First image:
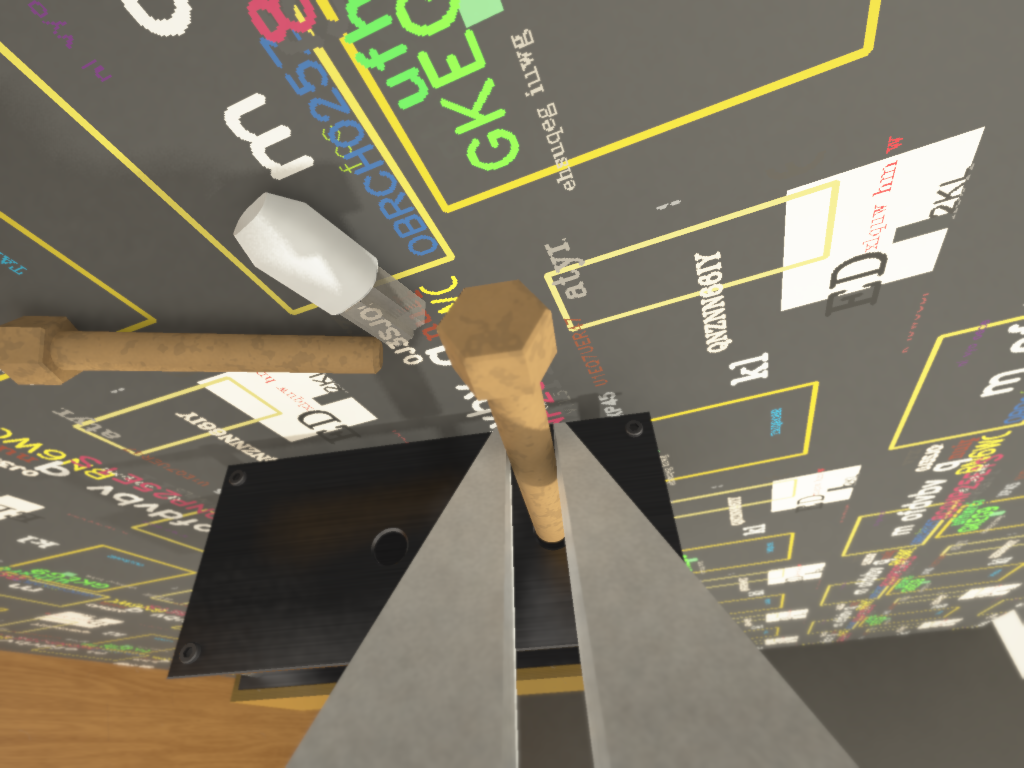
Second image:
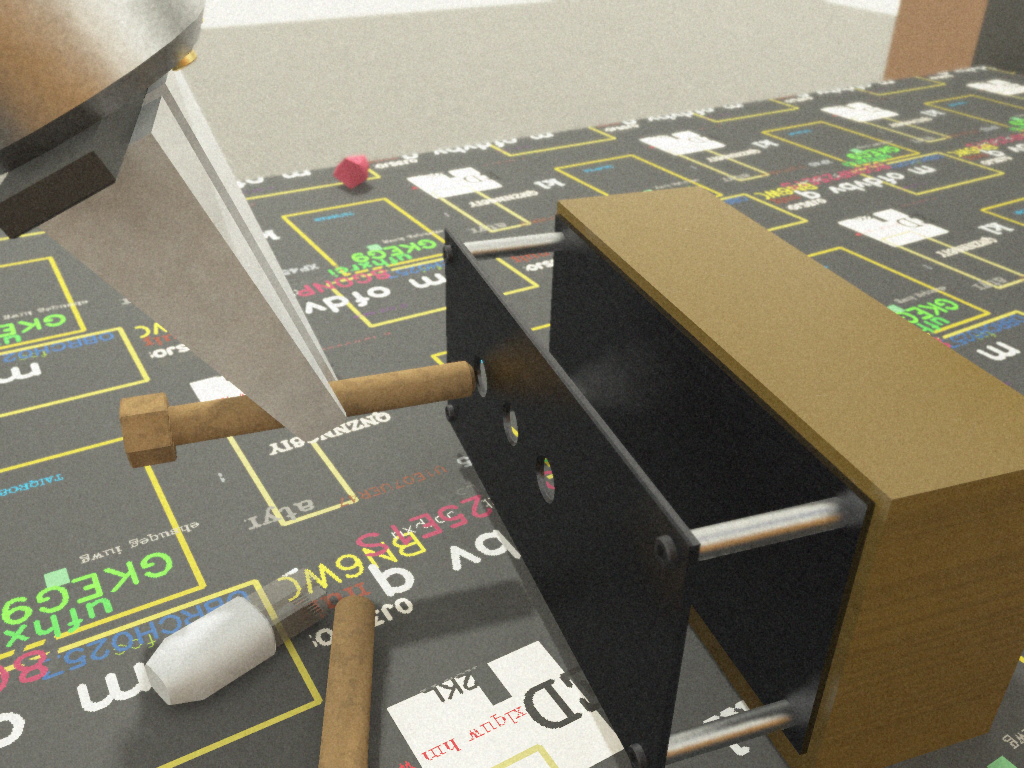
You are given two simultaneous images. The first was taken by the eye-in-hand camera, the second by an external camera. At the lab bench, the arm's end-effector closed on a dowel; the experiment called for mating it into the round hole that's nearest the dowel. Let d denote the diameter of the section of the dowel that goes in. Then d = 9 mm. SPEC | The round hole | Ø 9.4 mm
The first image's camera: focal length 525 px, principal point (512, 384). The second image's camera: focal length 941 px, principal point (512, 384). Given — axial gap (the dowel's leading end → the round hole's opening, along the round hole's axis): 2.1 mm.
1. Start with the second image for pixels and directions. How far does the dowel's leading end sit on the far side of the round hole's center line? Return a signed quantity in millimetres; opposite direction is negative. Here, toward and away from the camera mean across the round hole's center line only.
0.1
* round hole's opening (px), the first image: (553, 529)
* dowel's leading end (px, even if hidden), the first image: (552, 526)
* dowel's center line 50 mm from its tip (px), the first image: (524, 430)
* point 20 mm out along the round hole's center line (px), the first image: (544, 500)
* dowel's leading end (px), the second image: (472, 377)
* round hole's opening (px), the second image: (480, 376)
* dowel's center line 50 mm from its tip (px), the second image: (266, 411)
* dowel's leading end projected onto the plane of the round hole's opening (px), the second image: (480, 376)
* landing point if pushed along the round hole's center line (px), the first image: (553, 529)
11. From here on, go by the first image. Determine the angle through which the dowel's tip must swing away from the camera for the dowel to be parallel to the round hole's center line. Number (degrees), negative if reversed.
0
